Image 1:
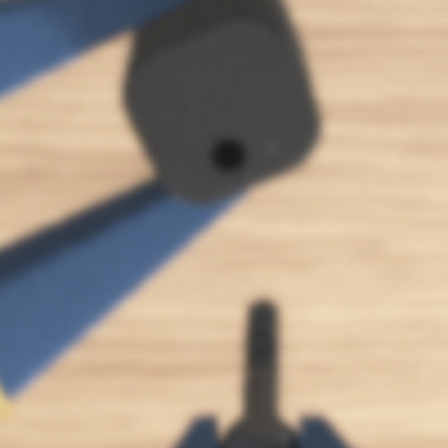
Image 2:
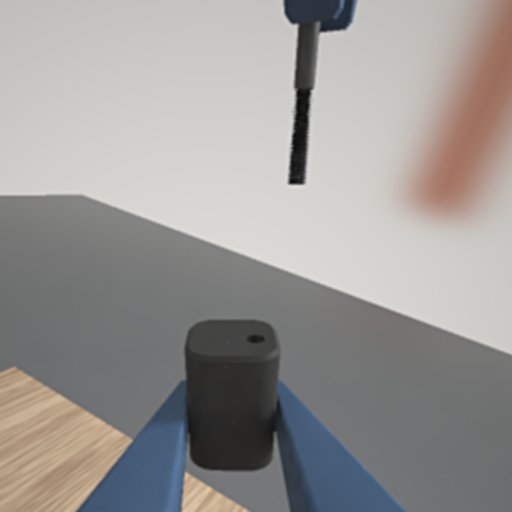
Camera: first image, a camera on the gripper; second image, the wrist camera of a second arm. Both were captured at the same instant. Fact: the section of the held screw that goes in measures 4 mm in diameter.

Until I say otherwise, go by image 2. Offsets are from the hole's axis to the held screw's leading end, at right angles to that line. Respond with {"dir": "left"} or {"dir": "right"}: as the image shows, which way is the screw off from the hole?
{"dir": "right"}
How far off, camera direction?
1.2 mm too far from the camera.
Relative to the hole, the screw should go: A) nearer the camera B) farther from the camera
A
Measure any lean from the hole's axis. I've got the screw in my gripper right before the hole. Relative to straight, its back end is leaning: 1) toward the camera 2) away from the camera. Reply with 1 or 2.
1
